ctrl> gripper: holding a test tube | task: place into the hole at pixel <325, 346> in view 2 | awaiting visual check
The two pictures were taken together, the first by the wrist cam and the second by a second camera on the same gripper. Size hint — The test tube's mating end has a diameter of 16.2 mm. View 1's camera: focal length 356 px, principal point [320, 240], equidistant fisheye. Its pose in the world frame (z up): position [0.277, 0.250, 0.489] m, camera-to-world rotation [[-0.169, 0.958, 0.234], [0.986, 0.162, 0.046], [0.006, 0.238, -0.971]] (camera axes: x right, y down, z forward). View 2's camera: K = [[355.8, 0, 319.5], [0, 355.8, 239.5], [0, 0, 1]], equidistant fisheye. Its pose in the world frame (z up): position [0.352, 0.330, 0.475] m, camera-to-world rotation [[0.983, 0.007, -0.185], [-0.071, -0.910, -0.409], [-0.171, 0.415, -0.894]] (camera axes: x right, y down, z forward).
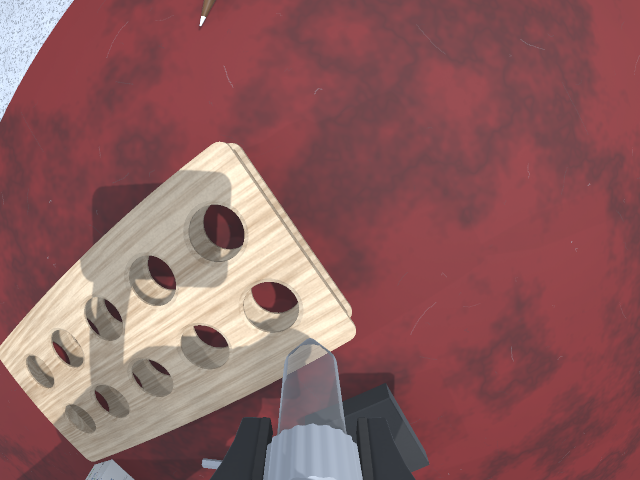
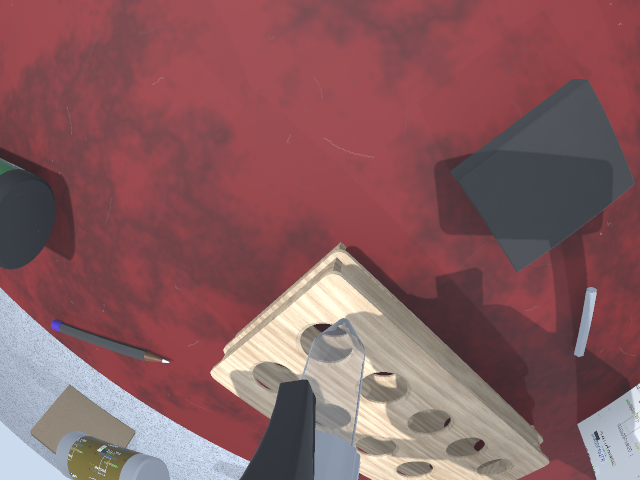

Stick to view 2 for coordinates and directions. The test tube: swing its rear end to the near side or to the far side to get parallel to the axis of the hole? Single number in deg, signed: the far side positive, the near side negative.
1.3

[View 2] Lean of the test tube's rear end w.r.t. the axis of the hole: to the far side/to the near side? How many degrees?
1.3 degrees to the near side

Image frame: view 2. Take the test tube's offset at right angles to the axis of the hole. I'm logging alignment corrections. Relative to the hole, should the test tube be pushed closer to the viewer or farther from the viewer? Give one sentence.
It should be pushed farther from the viewer.

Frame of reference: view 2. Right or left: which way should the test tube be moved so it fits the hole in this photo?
left

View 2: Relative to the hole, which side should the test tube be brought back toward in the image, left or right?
Left
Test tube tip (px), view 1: [310, 343]
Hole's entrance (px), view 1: [270, 309]
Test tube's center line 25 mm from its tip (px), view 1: [311, 387]
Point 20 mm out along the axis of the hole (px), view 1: [262, 337]
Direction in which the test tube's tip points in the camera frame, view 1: [-0.03, -0.24, 0.97]
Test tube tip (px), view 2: [344, 323]
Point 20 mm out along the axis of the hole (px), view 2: [316, 385]
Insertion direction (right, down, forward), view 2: [0.17, -0.41, 0.89]
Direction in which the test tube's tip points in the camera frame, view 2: [0.18, -0.39, 0.90]
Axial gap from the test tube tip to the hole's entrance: 5 mm
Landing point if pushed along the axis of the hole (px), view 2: [345, 314]
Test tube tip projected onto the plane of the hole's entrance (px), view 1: [310, 335]
